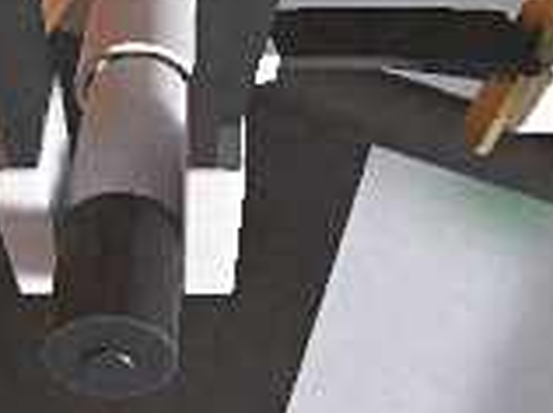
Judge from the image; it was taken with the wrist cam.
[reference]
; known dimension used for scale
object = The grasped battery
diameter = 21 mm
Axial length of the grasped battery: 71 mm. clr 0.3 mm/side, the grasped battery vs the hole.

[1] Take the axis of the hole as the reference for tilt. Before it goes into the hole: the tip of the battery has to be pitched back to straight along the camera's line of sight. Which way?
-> Toward the lens
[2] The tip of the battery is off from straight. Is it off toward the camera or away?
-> away
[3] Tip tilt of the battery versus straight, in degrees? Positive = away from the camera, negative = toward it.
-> +7°
